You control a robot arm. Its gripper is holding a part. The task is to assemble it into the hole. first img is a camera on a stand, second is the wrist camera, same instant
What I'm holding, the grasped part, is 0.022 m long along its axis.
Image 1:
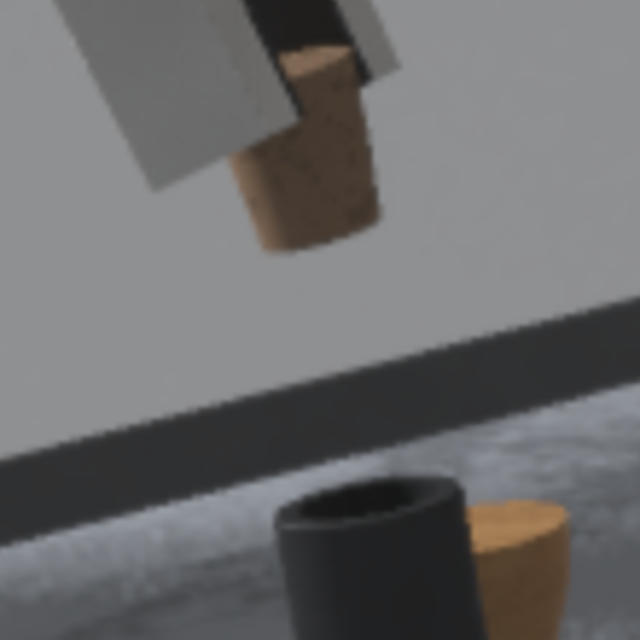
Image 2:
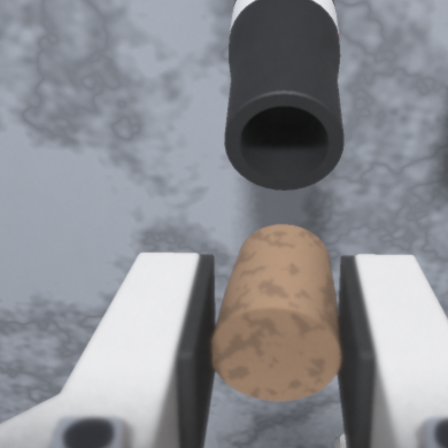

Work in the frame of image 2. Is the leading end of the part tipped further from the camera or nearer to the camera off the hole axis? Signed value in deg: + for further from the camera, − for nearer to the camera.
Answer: 4.4

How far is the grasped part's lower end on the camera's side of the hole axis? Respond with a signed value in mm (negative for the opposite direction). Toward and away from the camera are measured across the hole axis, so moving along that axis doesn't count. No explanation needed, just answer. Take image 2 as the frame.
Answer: 0.1

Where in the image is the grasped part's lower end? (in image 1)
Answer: (322, 233)

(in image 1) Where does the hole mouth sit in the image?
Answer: (367, 499)

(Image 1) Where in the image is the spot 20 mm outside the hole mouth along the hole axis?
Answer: (343, 353)

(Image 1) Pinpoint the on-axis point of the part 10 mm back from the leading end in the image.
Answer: (302, 160)

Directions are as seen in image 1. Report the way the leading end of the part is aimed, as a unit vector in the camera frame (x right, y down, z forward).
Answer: [0.29, 0.91, 0.28]

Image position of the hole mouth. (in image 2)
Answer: (284, 144)

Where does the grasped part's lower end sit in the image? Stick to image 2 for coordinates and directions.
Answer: (284, 261)

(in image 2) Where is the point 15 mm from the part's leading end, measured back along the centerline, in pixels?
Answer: (278, 322)

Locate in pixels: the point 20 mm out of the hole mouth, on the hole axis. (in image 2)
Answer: (284, 203)

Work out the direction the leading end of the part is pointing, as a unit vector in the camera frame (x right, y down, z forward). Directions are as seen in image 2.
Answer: [0.04, -0.55, 0.83]

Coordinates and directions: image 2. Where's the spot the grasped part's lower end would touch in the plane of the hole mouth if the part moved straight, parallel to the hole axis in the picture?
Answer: (284, 143)

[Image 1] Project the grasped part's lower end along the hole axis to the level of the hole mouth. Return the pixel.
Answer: (366, 499)
